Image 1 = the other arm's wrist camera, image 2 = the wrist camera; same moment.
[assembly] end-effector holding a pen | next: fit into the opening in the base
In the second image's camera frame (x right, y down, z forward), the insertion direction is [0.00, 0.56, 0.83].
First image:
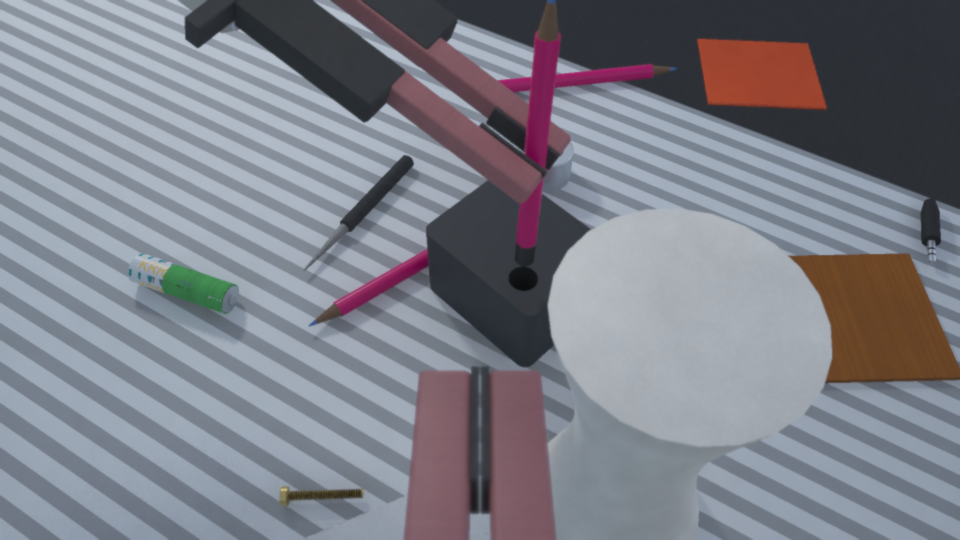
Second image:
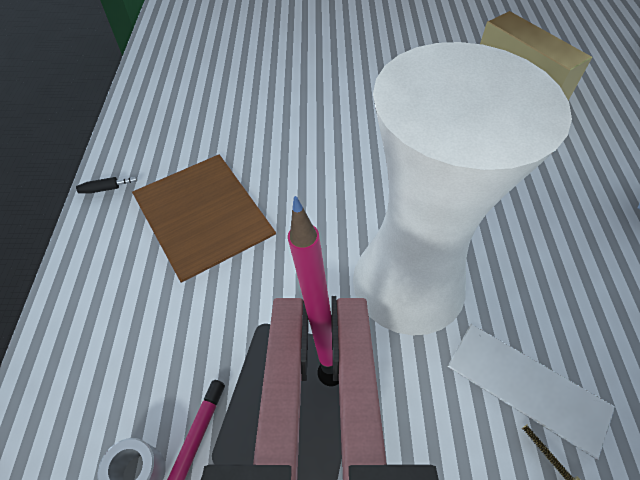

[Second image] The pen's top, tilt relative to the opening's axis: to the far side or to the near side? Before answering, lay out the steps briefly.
Leading end at (330, 365)
50 mm back along its center line: (320, 320)
If it were straight, that would be at (332, 316)
The difference has a component of 4.4 px to the near side
At about 2.71 px/mm, that's 4.4 / 2.71 = 1.6 mm
Its top leans asin(1.6 / 50) = 2° that way, so its leading end points to the far side
Answer: Near side

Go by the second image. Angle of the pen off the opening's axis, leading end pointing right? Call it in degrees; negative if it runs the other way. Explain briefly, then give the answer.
Leading end at (330, 365)
50 mm back along its center line: (320, 320)
If it were straight, that would be at (332, 316)
The difference has a component of 11.7 px left
At about 2.94 px/mm, that's 11.7 / 2.94 = 4.0 mm
Its top leans asin(4.0 / 50) = 5° that way, so its leading end points right
Answer: 5

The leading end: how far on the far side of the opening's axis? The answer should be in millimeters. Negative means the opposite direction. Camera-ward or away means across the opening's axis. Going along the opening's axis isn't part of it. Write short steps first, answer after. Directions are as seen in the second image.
The second image: leading end at (330, 365), opening at (331, 372)
The first image: leading end at (524, 260), opening at (523, 278)
Let g be the gap along the axis, d the offset away from the second image's camera, and s the offset to the right in the second image
s ≈ -0.6 mm
In the second image it looks 2.8 mm out along the axis: 0.31 g + 0.95 d = 2.8
In the first image it looks 7.2 mm out along the axis: 0.58 g - 0.4 d - 0.71 s = 7.2
Solving: g = 11.2 mm, d = -0.7 mm
Answer: -0.7

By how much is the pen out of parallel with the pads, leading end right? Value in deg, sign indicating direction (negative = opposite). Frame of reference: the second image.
5
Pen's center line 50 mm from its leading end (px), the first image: (534, 166)
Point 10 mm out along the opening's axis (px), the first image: (524, 264)
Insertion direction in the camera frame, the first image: [-0.01, 0.59, 0.81]
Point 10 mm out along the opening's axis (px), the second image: (331, 365)
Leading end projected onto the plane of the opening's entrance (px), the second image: (329, 374)
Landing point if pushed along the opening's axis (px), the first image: (522, 276)
